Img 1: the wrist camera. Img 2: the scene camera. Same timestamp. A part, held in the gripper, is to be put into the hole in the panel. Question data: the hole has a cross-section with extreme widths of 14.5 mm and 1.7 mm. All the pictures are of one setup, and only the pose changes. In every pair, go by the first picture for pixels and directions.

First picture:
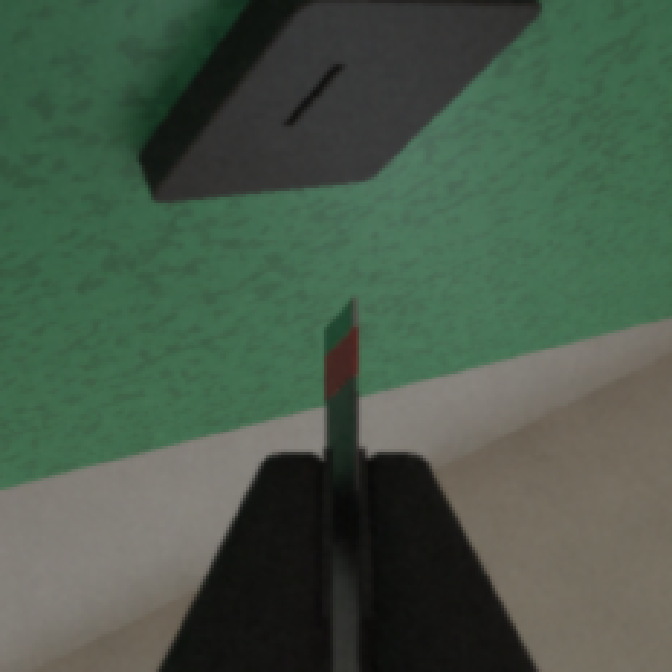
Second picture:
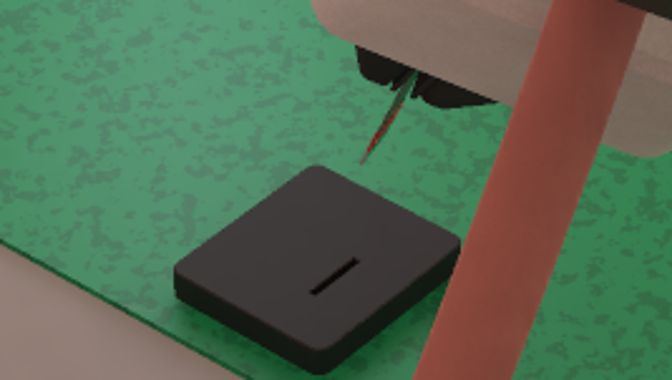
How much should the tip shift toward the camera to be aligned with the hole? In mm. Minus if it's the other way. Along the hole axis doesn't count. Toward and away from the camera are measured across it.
9
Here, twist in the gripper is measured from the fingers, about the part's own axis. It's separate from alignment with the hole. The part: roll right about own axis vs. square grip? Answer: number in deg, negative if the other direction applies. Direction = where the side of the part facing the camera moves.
16.3
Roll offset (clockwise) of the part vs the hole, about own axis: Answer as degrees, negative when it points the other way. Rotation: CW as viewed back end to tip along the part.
-15.7
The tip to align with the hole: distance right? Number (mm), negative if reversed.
8
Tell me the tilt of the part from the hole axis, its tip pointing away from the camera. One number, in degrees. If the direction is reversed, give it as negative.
6.2
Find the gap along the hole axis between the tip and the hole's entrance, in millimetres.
27 mm

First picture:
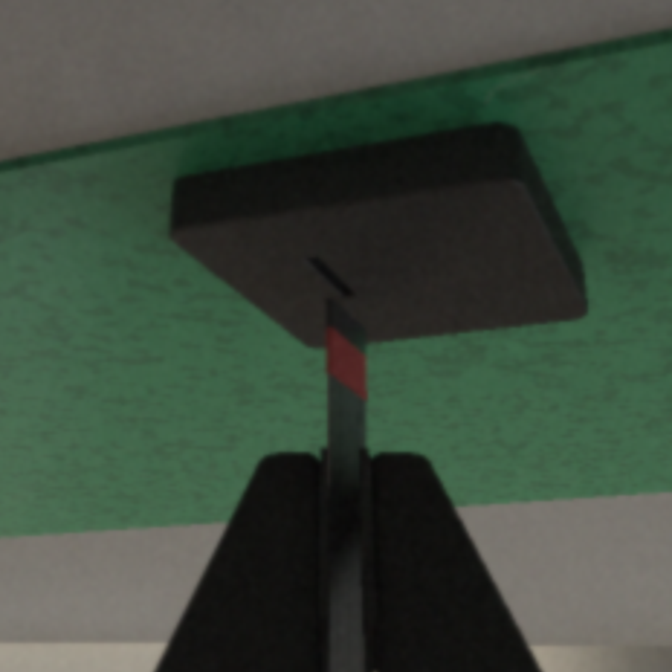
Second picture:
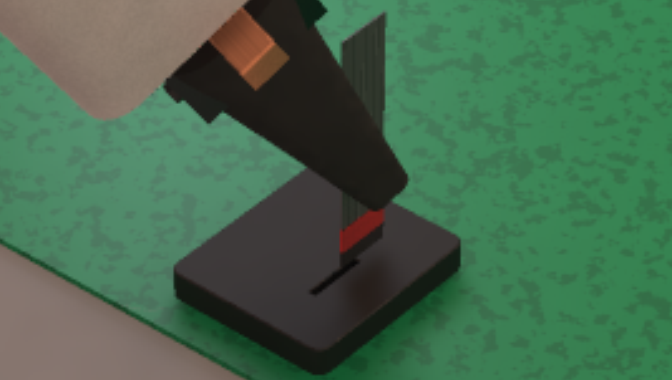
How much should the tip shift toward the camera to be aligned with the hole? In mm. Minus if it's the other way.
8
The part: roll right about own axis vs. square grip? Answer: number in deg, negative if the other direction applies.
-20.7
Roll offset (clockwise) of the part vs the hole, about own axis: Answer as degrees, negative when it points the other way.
-0.4
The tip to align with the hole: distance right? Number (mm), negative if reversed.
-2
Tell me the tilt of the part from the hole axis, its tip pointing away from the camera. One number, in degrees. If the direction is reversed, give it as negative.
0.0
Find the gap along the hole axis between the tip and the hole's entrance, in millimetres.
2 mm

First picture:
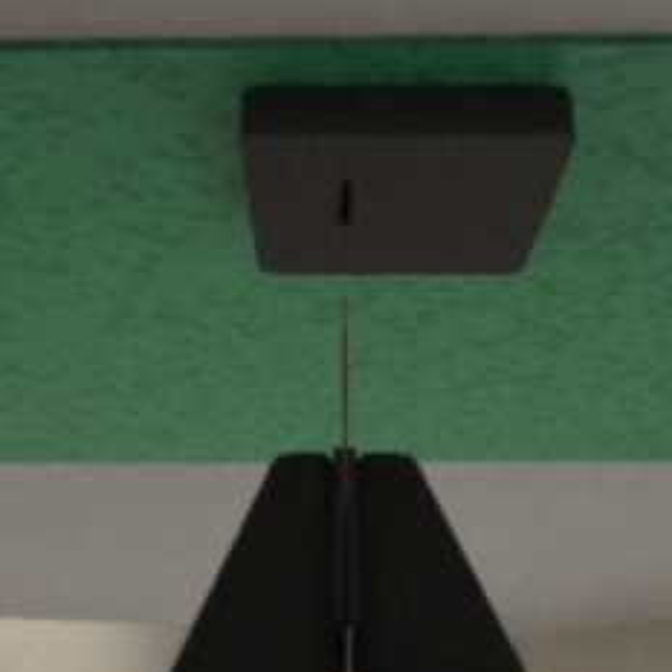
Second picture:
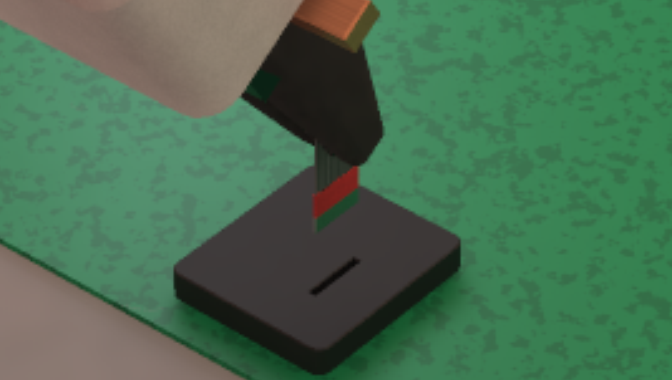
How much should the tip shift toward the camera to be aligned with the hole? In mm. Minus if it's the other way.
0
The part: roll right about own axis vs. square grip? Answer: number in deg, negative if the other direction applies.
0.0
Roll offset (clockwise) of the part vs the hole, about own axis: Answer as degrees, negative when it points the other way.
0.0
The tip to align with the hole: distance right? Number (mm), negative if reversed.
0
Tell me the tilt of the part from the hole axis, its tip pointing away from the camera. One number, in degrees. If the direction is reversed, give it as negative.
0.0
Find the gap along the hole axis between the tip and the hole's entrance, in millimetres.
16 mm

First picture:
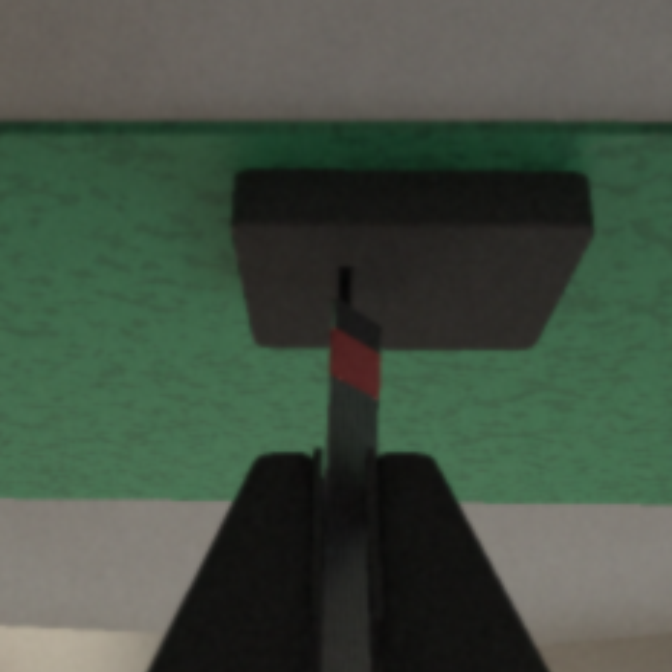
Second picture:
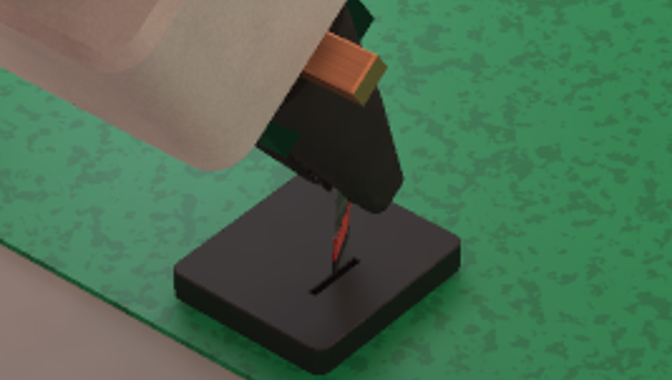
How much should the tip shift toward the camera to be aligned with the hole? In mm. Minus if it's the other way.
4
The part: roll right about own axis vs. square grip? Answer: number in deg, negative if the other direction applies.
-27.5
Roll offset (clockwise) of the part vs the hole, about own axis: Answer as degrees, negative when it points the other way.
-27.4
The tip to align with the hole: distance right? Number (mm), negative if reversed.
-2
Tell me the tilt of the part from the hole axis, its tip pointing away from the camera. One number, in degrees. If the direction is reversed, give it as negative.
-1.5
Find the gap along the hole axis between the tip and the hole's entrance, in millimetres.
2 mm

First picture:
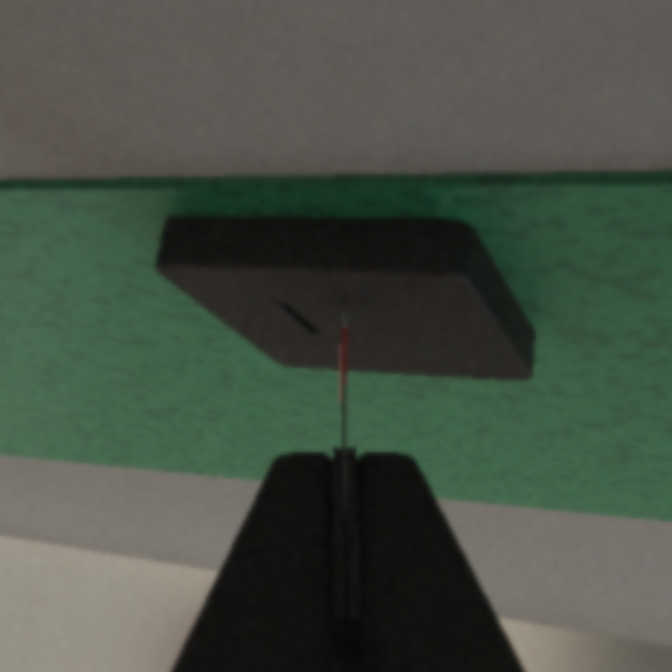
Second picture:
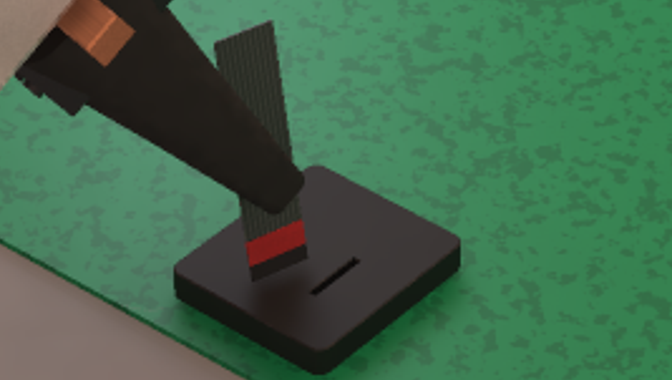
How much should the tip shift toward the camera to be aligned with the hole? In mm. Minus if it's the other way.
-10
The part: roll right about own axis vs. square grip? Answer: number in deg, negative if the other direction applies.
0.0
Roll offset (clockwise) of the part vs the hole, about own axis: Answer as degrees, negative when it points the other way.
19.1
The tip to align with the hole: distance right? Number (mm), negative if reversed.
-6
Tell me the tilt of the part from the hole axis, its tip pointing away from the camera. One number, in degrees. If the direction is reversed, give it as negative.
3.4
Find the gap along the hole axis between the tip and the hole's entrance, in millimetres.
1 mm
